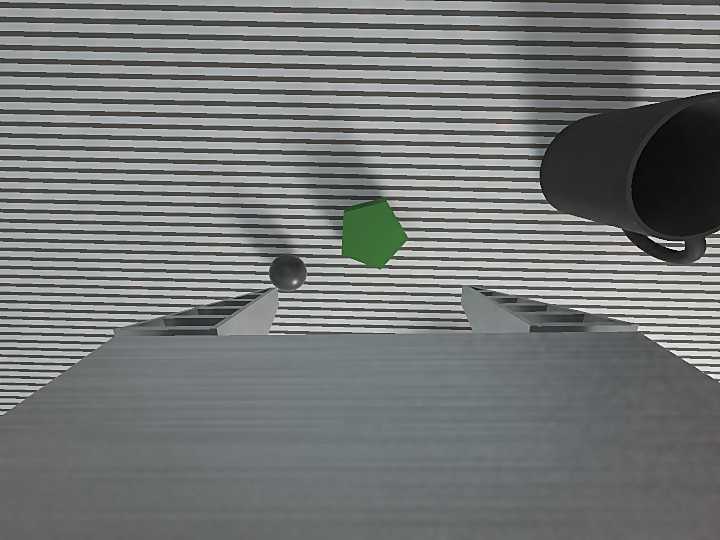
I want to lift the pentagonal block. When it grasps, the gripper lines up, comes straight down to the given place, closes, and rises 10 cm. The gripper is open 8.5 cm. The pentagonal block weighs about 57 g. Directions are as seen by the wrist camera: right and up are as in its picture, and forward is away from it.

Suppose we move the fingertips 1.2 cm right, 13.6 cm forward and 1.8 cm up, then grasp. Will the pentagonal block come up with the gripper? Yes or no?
No

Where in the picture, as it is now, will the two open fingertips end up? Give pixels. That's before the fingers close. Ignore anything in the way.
[330, 263] and [426, 262]
